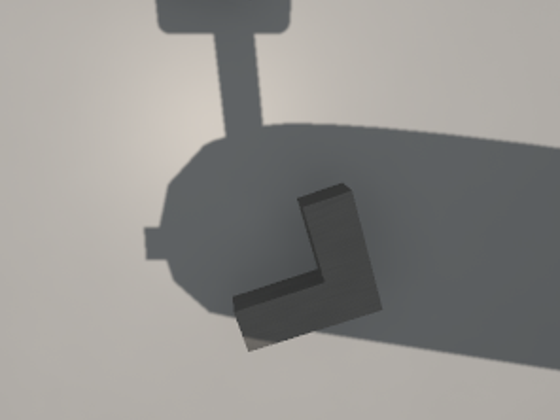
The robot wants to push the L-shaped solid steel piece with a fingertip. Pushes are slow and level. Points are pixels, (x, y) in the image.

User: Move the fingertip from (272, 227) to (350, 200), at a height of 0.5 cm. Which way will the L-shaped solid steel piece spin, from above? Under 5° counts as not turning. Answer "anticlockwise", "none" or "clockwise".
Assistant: clockwise
